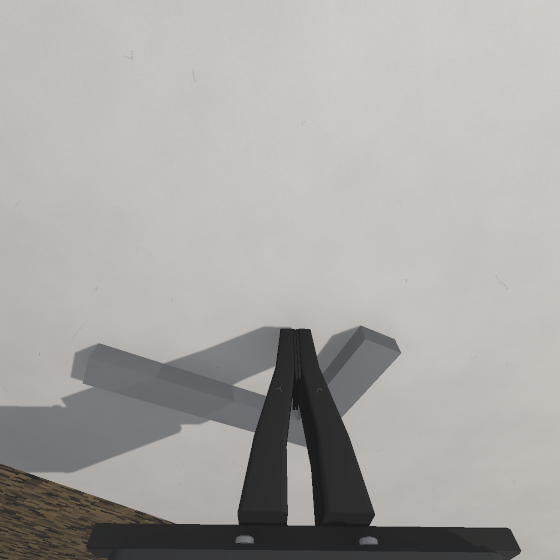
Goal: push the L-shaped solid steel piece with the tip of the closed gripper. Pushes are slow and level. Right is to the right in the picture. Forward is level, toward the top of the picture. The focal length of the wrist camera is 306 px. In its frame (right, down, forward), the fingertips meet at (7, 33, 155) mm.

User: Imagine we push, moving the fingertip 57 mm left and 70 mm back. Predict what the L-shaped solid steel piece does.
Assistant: It slides, and turns counterclockwise by about 15° (seen from above).
